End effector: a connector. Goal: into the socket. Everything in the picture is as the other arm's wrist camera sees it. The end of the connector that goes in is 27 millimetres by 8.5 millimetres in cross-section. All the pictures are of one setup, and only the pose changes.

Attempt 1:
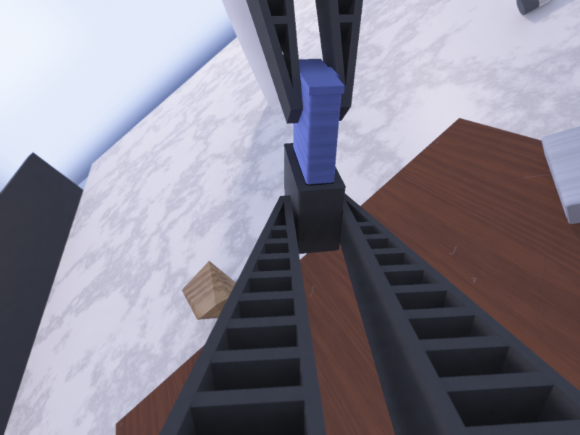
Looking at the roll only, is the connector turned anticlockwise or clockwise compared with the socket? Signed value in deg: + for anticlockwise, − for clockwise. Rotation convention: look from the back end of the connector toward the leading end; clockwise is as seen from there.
0.0
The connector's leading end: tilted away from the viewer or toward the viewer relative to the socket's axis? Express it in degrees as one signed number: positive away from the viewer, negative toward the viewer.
0.0
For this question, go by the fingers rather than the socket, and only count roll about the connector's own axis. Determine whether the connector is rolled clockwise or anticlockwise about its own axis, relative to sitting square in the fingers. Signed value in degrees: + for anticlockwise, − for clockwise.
0.0
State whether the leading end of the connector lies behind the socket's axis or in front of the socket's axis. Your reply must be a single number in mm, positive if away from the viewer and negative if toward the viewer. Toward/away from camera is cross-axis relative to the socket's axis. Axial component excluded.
0.0
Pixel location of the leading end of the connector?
(311, 162)
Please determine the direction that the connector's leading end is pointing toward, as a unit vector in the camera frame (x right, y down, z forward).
[0.00, 0.81, 0.59]

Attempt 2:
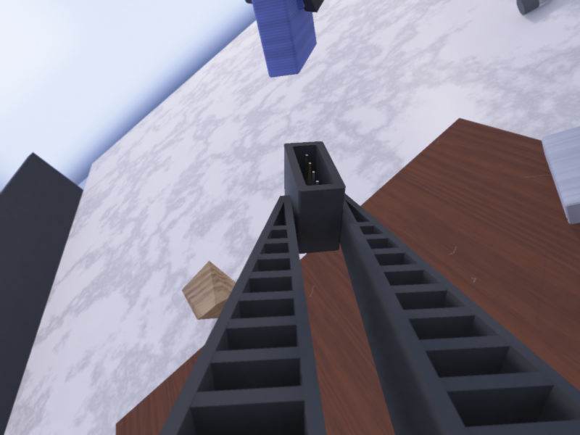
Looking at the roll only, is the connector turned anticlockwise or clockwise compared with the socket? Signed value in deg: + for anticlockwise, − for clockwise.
-21.8
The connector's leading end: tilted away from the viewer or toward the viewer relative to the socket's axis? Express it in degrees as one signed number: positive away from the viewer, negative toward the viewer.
2.4
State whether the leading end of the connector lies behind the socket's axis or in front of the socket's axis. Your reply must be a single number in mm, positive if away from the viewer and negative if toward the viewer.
4.9
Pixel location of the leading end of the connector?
(294, 59)
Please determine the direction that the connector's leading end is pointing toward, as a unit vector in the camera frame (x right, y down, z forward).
[0.20, 0.77, 0.60]

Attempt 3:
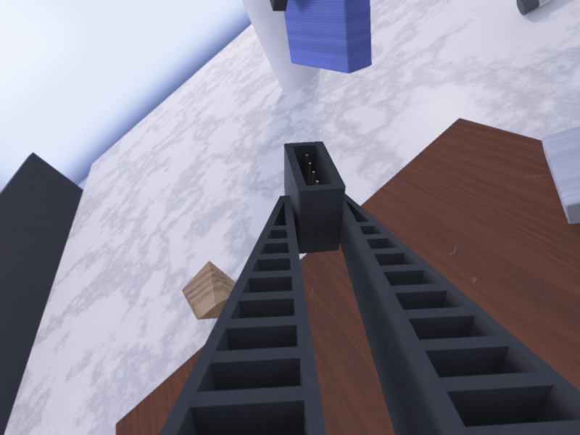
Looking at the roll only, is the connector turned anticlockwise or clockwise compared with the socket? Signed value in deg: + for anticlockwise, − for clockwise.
26.2
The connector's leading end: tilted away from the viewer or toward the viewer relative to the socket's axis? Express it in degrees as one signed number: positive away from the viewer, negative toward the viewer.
-0.1
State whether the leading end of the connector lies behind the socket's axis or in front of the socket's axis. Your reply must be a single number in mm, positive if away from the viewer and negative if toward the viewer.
4.6
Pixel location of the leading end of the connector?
(328, 64)
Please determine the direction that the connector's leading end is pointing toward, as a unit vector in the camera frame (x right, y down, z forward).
[0.15, 0.81, 0.57]

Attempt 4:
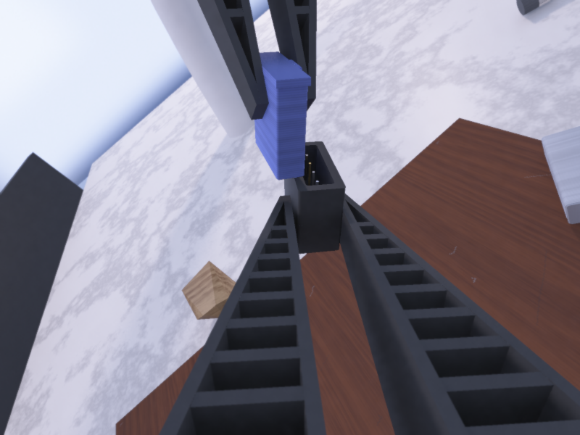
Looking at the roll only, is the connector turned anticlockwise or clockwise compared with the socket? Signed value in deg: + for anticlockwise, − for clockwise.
9.7
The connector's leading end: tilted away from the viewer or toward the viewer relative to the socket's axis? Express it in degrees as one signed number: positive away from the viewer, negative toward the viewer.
0.4
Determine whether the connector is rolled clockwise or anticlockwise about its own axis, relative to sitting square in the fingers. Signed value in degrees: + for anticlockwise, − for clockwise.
0.0
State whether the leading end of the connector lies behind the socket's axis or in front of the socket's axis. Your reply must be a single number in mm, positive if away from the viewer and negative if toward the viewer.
-0.9
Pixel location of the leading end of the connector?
(278, 158)
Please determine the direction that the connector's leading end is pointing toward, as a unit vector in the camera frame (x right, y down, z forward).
[-0.01, 0.81, 0.59]

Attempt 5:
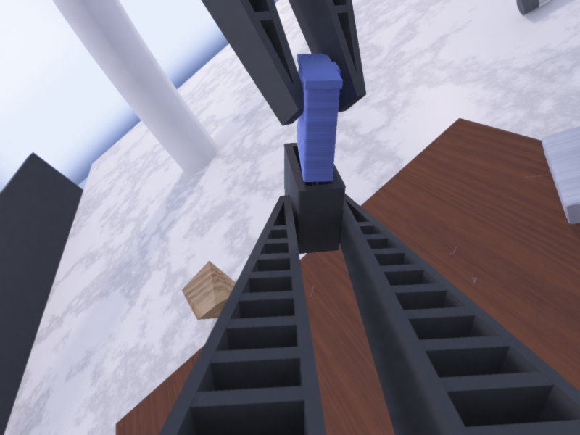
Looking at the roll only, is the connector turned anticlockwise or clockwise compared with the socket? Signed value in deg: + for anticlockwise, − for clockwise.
-5.1
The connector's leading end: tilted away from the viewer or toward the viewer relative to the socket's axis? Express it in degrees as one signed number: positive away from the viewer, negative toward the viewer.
0.0
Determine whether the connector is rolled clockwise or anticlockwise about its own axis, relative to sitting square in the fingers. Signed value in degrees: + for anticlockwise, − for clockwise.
-28.9
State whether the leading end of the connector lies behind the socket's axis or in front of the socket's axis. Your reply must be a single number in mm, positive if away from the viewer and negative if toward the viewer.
-2.2
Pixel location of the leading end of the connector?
(313, 160)
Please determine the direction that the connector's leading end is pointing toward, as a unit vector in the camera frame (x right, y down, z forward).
[0.00, 0.81, 0.59]

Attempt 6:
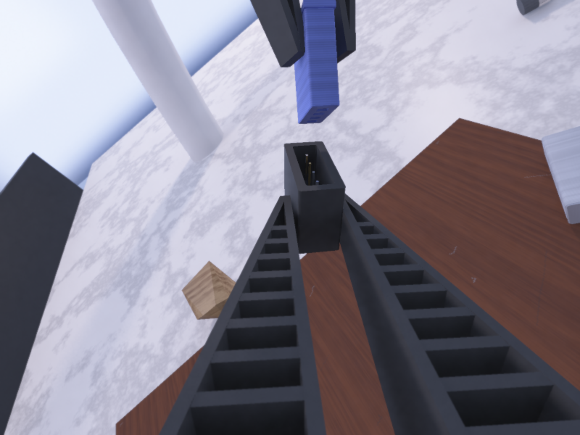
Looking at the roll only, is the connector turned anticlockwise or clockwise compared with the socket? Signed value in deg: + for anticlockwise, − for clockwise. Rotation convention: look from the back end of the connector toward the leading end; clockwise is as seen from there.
-0.6
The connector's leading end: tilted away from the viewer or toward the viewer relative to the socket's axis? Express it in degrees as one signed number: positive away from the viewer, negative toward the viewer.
-31.3
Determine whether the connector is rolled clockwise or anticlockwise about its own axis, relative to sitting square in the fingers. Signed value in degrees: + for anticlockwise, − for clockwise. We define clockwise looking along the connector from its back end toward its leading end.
-22.8
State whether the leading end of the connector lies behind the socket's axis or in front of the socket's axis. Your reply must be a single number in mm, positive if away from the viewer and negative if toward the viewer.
6.5
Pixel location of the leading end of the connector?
(316, 116)
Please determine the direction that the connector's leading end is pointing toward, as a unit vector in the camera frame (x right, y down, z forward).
[0.07, 0.99, 0.08]

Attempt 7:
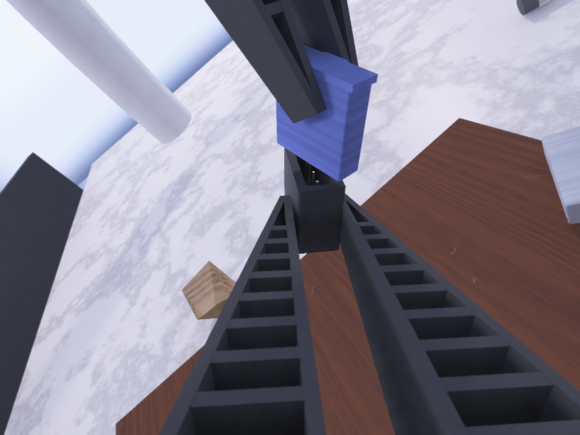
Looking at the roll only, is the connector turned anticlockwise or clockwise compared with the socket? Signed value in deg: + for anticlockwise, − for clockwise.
34.1
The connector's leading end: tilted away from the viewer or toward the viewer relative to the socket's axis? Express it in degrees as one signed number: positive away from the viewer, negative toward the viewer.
8.3
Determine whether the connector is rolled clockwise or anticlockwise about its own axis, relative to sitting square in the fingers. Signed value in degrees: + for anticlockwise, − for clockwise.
0.2
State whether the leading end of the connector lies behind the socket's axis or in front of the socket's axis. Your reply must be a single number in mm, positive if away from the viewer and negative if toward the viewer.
-5.5
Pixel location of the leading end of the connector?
(315, 156)
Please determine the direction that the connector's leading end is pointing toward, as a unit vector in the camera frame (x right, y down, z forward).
[0.00, 0.72, 0.70]

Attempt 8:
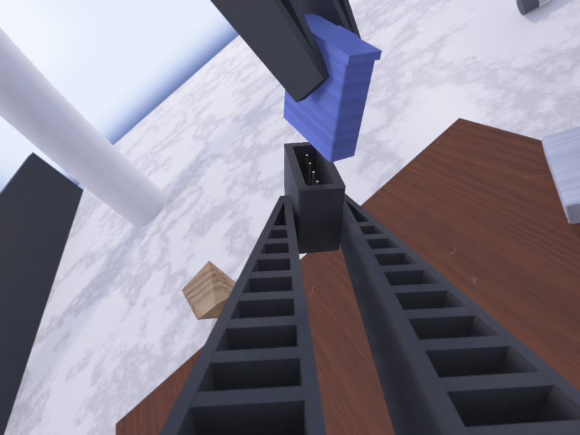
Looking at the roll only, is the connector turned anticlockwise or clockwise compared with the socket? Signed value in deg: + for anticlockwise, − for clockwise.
20.9
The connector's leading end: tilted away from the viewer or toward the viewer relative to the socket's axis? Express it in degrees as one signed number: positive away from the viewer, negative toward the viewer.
7.5
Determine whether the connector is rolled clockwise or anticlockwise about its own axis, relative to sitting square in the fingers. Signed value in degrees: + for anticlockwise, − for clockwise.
-19.2
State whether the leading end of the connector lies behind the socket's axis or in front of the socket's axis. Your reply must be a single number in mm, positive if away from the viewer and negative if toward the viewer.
-5.1
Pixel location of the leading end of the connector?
(316, 135)
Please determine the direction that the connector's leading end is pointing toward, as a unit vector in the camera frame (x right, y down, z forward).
[-0.06, 0.72, 0.69]
